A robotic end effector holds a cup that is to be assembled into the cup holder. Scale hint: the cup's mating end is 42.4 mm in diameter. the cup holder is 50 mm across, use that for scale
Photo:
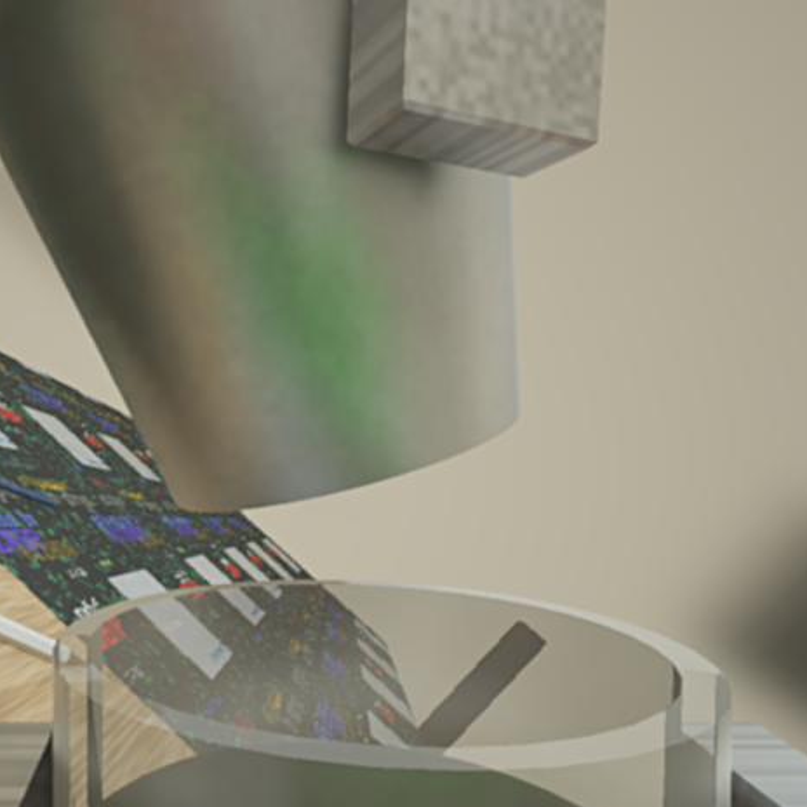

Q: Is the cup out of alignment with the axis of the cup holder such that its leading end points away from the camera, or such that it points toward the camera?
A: Away

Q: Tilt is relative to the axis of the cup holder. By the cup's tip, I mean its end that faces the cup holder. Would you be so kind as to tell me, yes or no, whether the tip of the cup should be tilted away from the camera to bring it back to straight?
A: No

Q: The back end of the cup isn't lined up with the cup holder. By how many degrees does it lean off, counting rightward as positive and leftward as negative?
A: -15°

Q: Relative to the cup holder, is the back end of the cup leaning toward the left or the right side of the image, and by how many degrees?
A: Toward the left side, 15 degrees

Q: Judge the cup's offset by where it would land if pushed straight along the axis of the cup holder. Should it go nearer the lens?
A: Yes

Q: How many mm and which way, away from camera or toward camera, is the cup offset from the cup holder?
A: 22.8 mm away from the camera.
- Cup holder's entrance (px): (360, 634)
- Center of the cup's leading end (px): (338, 452)
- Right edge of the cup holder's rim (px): (655, 648)
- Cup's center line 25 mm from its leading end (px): (284, 253)
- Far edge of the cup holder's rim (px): (356, 584)
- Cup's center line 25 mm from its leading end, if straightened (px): (339, 250)
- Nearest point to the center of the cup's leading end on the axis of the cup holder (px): (361, 453)
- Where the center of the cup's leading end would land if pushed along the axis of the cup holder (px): (337, 587)
